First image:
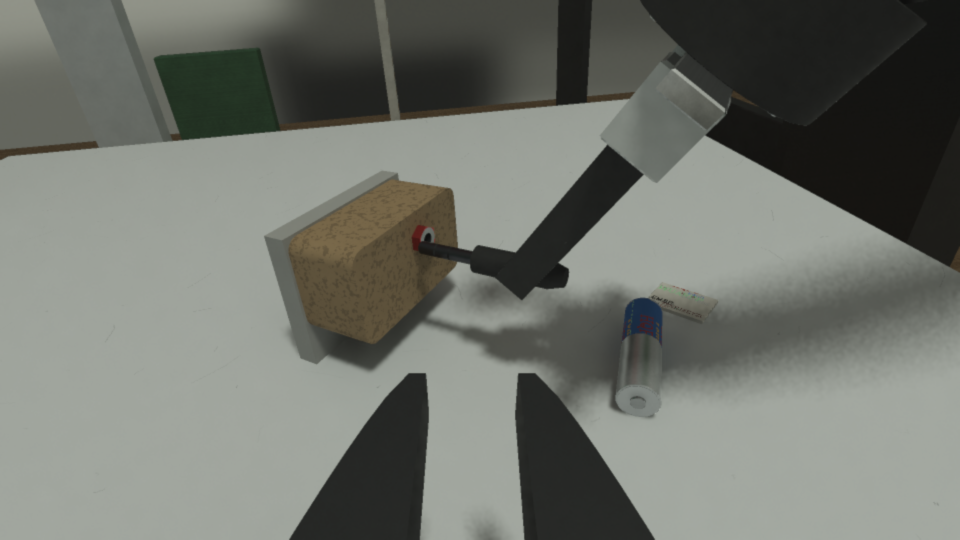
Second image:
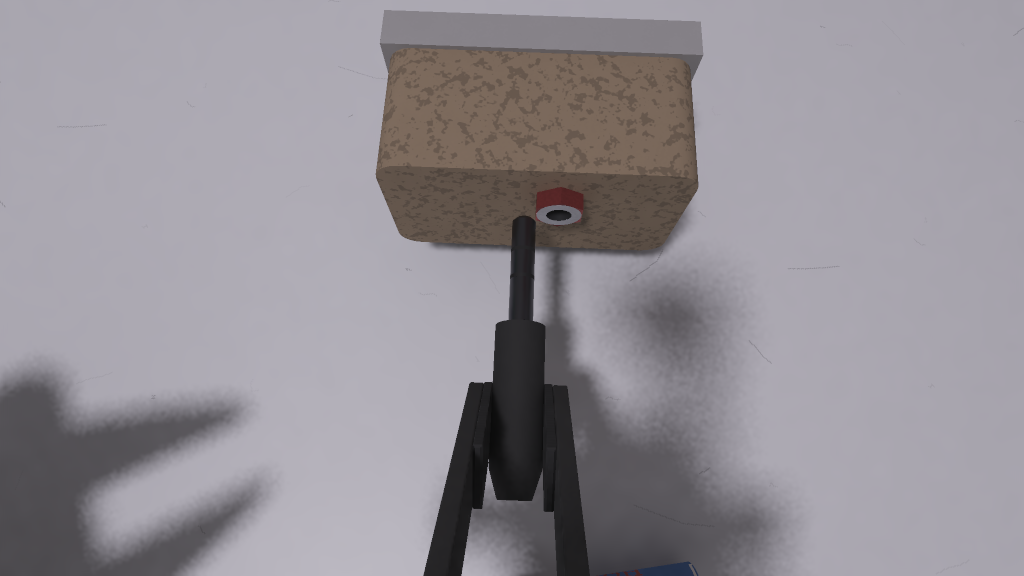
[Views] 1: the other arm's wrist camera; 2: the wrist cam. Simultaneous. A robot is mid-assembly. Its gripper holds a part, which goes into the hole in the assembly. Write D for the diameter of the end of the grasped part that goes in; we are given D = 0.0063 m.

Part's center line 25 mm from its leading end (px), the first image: (466, 256)
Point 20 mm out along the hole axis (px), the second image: (557, 284)
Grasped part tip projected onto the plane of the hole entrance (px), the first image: (416, 246)
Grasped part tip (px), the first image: (420, 247)
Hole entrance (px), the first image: (427, 239)
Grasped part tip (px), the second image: (524, 219)
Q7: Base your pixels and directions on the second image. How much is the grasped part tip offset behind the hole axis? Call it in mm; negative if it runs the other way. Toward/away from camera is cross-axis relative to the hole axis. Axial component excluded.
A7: -2
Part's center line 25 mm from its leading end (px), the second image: (521, 307)
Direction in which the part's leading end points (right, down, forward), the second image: [0.04, -0.95, 0.32]
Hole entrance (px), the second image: (558, 215)
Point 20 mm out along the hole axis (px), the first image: (463, 246)
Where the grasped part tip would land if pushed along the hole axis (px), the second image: (524, 212)
